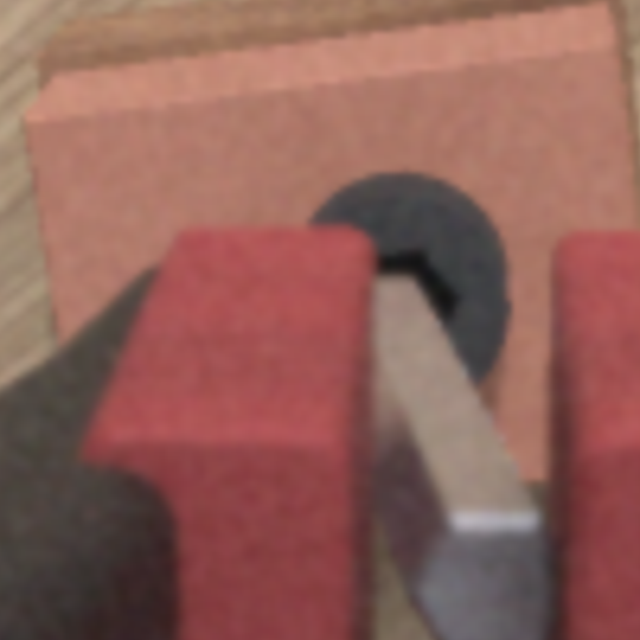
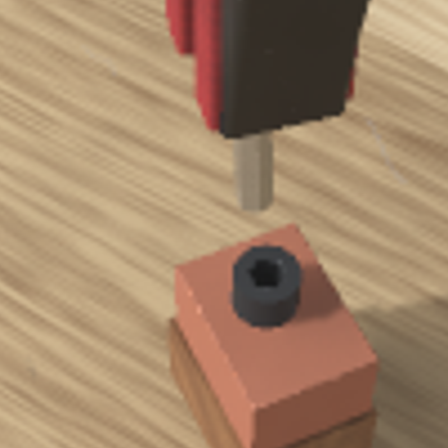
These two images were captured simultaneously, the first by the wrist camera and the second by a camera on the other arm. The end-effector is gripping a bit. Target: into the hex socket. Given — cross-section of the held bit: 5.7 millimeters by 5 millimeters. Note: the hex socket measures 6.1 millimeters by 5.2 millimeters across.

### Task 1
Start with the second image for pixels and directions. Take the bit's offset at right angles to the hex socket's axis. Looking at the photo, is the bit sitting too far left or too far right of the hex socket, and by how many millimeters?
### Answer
Too far left, 2.6 mm
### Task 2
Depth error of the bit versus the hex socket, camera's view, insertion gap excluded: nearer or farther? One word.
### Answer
nearer
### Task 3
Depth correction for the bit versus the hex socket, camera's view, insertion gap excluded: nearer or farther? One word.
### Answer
farther
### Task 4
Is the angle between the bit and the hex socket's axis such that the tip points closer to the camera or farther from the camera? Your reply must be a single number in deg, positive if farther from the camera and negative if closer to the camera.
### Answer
-5
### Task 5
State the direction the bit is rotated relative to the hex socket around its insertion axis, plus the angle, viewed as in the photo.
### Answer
clockwise, 8°
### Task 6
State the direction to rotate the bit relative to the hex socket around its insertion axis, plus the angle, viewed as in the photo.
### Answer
counterclockwise, 8°
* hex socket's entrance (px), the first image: (397, 308)
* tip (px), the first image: (379, 332)
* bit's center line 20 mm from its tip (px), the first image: (418, 421)
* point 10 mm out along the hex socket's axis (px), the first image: (393, 349)
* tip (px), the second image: (254, 201)
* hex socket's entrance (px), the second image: (267, 273)
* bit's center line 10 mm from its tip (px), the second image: (253, 154)
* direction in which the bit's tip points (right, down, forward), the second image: [0.06, 0.73, 0.68]
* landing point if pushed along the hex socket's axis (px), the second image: (250, 279)
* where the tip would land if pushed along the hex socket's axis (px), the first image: (389, 249)
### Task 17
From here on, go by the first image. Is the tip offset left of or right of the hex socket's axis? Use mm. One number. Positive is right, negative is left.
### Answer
-0.4
